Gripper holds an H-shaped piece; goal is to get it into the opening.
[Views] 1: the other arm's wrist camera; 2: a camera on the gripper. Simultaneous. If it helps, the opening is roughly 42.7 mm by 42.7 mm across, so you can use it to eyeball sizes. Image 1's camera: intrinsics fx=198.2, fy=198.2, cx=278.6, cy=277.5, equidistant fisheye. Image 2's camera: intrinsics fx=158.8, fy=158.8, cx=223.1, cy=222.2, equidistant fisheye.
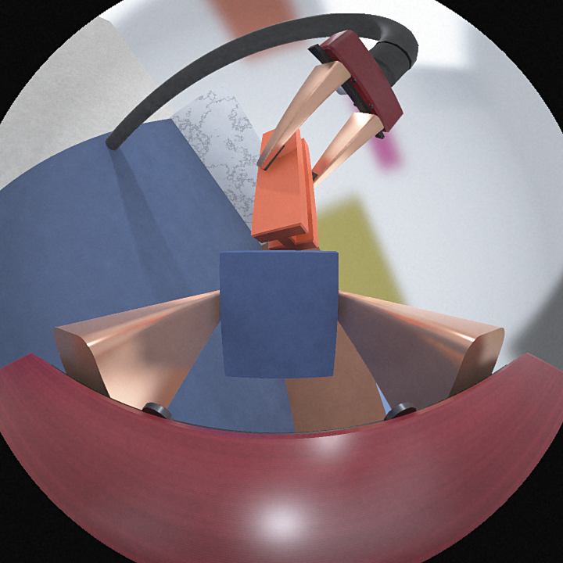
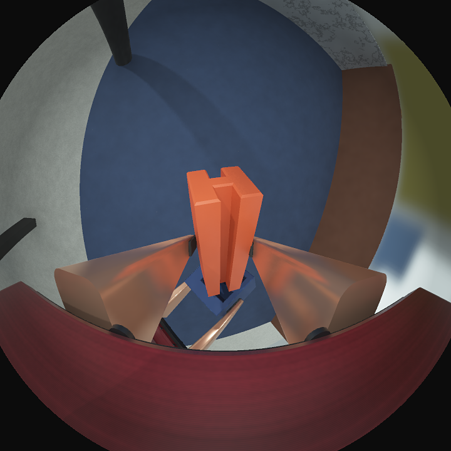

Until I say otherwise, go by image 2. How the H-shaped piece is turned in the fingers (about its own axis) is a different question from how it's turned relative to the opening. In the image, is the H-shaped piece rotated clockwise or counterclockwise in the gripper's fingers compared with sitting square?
counterclockwise

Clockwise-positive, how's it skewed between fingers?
-17°

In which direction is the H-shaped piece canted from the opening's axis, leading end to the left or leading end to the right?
left

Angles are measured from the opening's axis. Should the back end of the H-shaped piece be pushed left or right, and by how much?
Left, 13°

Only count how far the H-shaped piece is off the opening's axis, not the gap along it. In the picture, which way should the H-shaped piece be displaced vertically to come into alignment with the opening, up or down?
Up

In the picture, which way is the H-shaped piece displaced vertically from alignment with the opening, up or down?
Down

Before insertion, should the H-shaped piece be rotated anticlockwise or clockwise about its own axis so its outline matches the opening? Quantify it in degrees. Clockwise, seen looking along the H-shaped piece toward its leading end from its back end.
anticlockwise, 27°

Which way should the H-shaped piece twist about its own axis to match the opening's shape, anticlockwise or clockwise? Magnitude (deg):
anticlockwise, 27°

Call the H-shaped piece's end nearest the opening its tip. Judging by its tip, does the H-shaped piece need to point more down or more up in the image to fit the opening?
up

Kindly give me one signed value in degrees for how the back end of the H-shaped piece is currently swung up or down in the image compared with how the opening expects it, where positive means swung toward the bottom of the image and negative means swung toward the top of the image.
-12°
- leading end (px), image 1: [286, 242]
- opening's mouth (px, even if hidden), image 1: [285, 256]
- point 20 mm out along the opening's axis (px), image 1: [285, 230]
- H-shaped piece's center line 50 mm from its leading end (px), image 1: [286, 191]
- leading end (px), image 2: [219, 279]
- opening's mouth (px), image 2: [222, 279]
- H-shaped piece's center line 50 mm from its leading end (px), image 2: [220, 257]
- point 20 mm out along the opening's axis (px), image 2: [219, 275]
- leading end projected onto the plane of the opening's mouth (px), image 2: [221, 281]
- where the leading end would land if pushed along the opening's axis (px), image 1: [286, 256]
